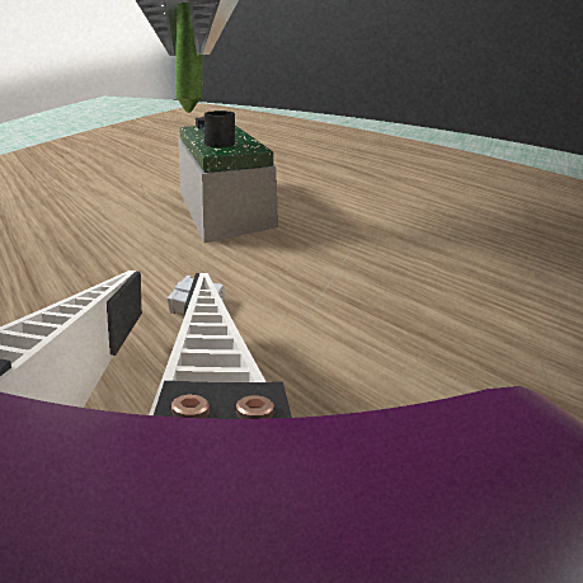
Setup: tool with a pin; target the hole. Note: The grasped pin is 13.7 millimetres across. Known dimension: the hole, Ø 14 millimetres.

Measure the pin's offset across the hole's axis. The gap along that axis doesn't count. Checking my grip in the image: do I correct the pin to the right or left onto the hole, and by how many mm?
Right, 16.3 mm
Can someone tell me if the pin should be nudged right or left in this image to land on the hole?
It should be nudged right.
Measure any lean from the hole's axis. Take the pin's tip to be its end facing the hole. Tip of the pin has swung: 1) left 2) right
1
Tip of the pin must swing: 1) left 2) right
2
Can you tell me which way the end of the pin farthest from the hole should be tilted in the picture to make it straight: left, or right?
Left
